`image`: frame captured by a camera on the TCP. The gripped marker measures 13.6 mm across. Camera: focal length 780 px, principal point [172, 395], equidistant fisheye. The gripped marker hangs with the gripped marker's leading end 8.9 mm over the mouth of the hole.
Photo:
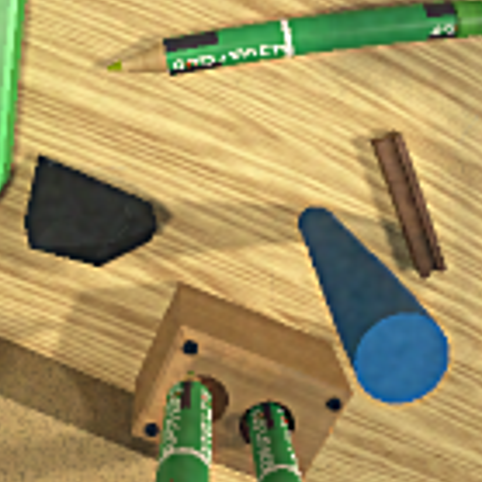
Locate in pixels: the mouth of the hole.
[200, 400]
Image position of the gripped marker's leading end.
[191, 372]
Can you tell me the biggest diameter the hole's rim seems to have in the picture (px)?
57
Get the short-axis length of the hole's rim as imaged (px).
50
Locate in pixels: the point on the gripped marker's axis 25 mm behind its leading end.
[188, 407]
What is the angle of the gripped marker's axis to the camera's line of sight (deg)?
24
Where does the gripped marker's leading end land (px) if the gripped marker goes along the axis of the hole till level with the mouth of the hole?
[190, 360]
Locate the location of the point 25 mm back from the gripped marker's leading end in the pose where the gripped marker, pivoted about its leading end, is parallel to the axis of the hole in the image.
[193, 410]
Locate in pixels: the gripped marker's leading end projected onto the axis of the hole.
[201, 413]
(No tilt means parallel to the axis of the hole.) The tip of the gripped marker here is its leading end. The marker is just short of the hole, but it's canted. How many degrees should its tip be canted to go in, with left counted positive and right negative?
+3°
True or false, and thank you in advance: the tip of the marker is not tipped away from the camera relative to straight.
False
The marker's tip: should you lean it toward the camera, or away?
toward
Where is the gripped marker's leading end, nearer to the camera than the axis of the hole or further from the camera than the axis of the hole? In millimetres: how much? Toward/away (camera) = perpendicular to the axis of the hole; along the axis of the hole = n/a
15 mm nearer
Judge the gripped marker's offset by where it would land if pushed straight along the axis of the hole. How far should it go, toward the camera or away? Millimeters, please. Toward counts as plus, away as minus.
-15 mm
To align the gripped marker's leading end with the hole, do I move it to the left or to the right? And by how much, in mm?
2 mm right
